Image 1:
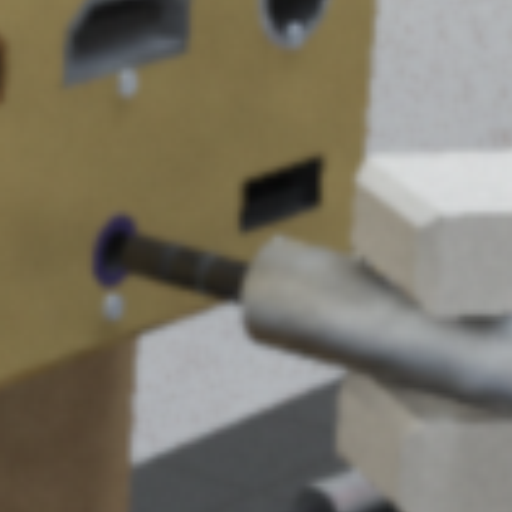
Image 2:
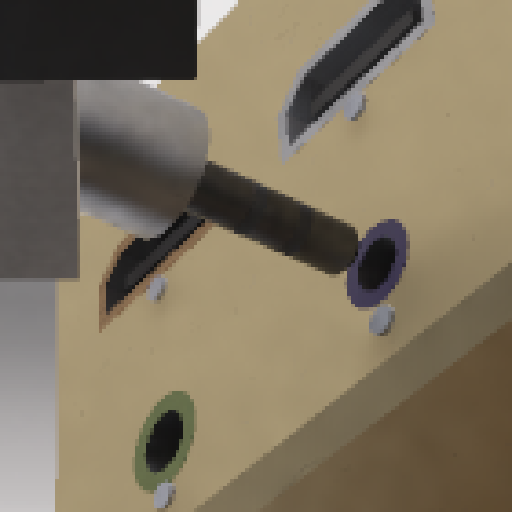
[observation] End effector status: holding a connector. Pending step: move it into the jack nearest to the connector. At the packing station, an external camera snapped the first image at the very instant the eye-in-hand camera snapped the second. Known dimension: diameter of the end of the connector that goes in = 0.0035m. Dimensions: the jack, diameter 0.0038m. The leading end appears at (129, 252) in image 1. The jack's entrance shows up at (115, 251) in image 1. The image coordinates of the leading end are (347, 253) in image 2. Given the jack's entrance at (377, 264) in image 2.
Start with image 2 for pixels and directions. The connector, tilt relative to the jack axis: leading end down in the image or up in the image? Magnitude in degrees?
0 degrees

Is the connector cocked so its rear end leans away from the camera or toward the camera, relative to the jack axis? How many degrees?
0 degrees
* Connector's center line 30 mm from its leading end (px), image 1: (442, 338)
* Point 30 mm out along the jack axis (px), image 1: (425, 338)
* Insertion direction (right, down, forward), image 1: [-0.87, -0.24, 0.44]
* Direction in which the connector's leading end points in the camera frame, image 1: [-0.87, -0.24, 0.44]
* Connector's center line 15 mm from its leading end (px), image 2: (154, 166)
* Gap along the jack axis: 1.9 mm
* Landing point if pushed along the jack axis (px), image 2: (370, 263)
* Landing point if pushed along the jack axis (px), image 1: (110, 247)

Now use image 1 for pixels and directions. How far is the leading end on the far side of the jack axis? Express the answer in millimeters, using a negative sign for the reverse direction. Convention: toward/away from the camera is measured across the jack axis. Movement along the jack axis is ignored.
-0.7

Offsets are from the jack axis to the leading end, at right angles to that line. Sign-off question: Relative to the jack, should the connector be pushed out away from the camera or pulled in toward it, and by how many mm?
Out away from the camera, 0.7 mm
